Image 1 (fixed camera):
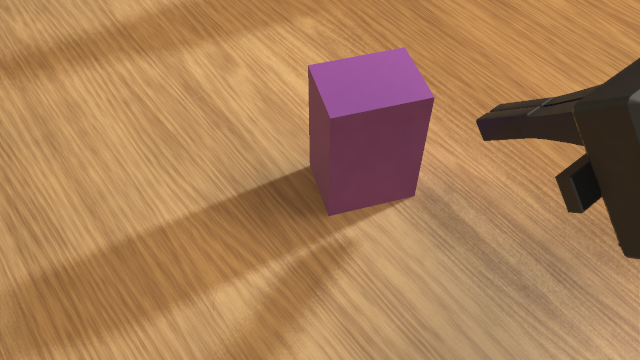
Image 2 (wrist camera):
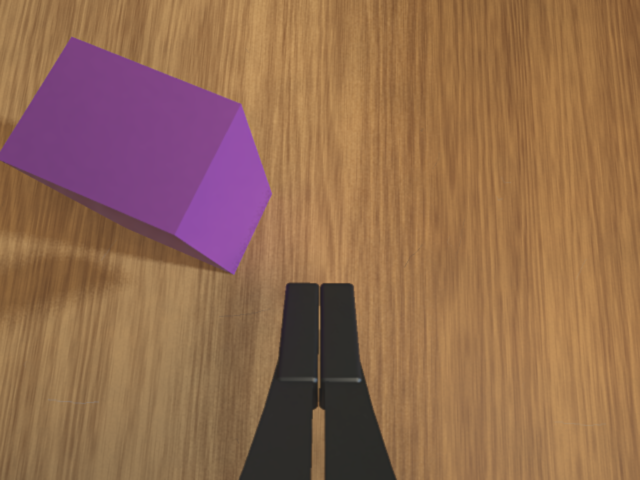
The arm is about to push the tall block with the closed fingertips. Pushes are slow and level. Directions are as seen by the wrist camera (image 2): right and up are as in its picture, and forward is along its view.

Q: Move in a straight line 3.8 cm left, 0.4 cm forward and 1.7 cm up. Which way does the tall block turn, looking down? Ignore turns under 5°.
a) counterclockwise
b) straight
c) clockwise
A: c

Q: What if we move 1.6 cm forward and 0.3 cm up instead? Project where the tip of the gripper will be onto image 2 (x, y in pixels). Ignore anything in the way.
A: (319, 282)

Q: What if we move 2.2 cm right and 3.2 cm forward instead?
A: (382, 285)
